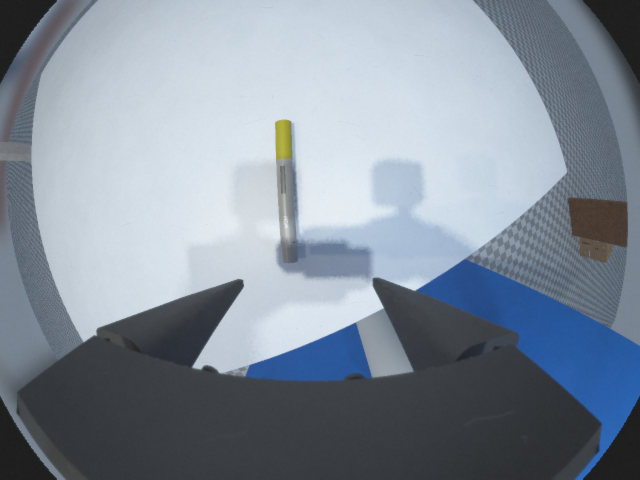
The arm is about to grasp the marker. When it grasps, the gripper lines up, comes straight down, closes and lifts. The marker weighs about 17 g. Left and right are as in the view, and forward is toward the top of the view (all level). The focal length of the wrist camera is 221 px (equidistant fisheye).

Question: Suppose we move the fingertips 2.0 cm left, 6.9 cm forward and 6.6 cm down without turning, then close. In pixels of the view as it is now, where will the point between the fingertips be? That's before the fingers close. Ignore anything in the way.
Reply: (289, 190)

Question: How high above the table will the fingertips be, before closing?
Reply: 0.8 cm

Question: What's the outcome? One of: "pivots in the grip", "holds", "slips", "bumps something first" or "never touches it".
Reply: holds

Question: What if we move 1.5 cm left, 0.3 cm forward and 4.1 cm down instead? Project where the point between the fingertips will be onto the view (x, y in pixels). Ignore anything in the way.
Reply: (292, 264)

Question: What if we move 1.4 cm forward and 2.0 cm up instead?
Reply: (304, 273)

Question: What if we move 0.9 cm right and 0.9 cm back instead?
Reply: (319, 295)

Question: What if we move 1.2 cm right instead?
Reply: (324, 283)

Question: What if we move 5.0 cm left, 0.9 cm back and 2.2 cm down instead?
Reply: (249, 283)

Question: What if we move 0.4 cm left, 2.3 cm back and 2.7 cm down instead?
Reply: (304, 297)

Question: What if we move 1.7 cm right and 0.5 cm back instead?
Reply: (330, 290)

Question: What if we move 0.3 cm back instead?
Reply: (306, 287)
